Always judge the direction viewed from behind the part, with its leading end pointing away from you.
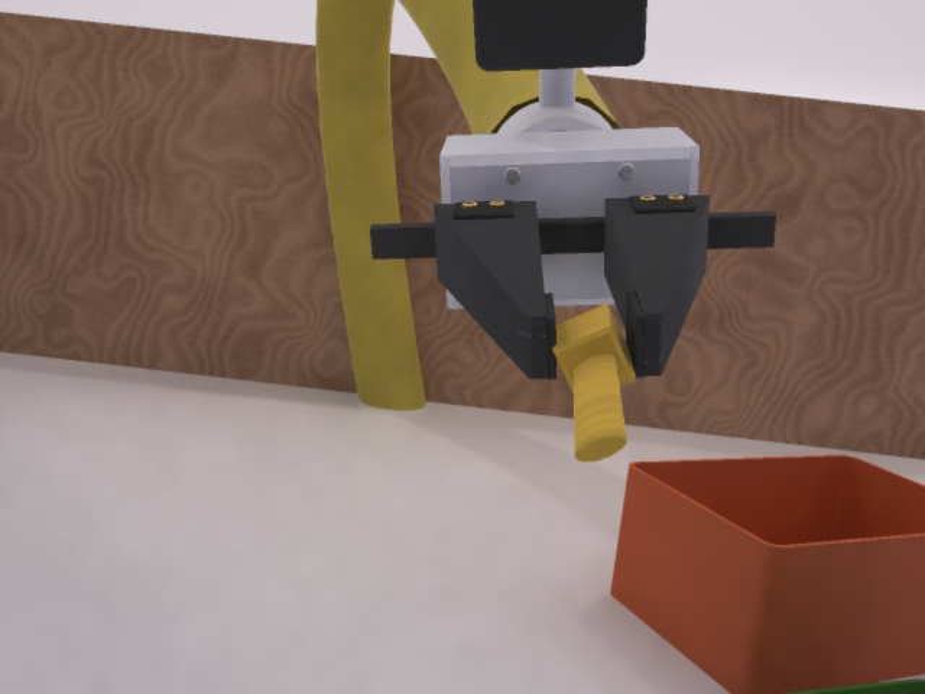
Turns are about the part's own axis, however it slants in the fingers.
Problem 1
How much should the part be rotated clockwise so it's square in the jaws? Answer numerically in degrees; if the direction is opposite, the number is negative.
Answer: -24.0

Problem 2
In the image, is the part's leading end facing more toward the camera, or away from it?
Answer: toward

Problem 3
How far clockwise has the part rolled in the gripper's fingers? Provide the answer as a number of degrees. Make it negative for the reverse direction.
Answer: +24.0
